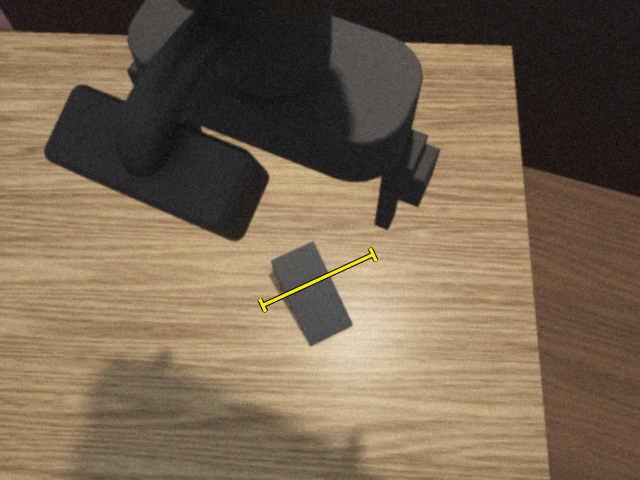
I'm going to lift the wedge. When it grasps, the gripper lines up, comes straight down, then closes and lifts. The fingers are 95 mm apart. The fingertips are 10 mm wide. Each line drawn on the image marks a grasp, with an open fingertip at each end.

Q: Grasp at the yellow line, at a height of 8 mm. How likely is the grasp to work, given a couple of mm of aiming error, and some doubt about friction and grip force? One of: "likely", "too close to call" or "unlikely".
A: likely

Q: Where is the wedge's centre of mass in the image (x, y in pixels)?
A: [307, 284]
